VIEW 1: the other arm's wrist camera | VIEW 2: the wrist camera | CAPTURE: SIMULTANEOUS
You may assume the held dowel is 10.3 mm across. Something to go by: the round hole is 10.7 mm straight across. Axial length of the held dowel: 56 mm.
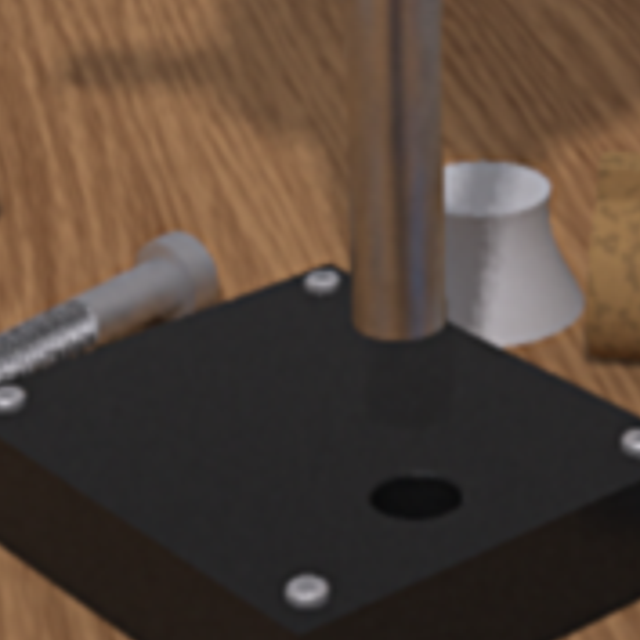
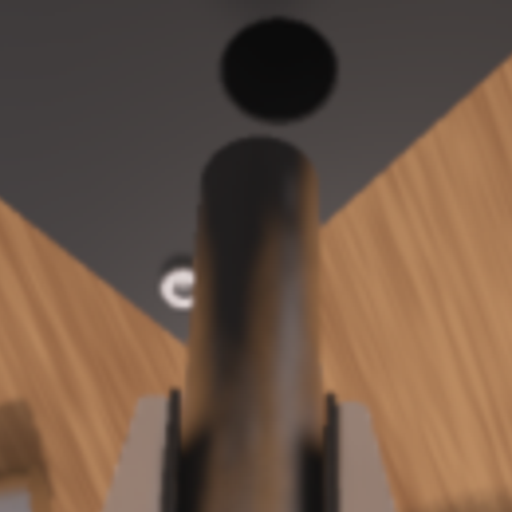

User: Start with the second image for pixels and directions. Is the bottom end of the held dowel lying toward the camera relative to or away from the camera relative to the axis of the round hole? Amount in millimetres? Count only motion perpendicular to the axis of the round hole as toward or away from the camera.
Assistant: Away, 0.2 mm
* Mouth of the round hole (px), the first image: (416, 495)
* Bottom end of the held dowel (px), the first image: (399, 319)
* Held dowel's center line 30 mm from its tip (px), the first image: (393, 60)
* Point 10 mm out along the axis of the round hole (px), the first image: (414, 419)
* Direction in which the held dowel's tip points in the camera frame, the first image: [0.04, 0.84, 0.54]
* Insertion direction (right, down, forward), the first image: [0.04, 0.84, 0.54]
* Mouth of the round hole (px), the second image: (278, 71)
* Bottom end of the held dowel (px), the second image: (259, 189)
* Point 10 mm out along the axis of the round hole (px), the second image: (277, 120)
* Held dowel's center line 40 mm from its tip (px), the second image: (251, 458)
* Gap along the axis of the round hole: 22.5 mm
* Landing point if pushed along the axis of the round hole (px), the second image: (262, 72)
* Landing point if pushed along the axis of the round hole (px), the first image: (403, 495)
